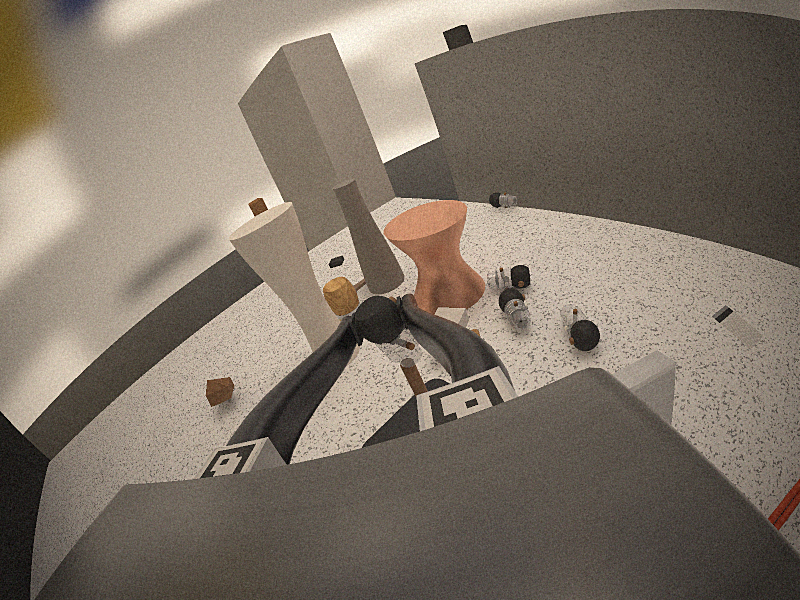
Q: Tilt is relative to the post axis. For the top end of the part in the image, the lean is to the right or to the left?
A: left
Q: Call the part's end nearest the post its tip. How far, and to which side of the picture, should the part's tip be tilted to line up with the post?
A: 12.2° to the left
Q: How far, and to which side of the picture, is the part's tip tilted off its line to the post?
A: 12.2° to the right
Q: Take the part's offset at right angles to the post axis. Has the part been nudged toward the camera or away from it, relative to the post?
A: Toward it
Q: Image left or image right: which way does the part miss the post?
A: Image right
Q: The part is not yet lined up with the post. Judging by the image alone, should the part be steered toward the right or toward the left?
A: Toward the left
